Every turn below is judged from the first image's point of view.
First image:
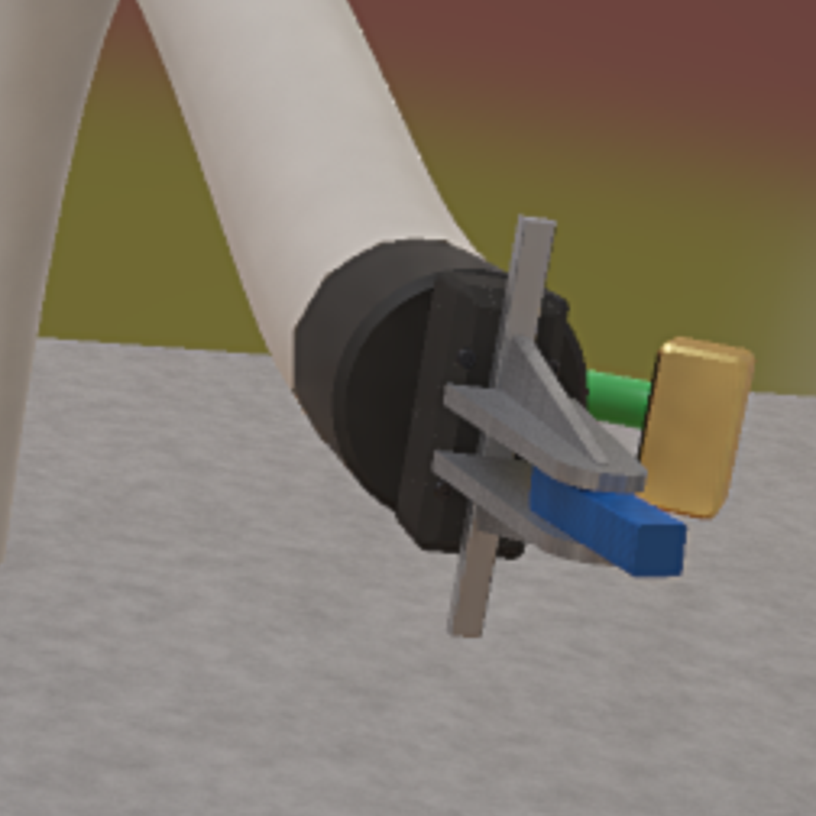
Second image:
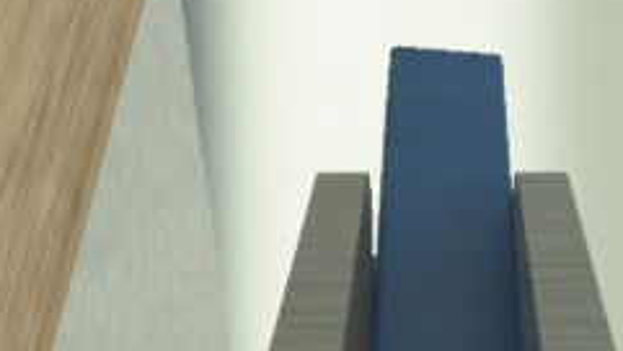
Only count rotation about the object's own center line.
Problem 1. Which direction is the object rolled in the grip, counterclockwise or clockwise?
Counterclockwise
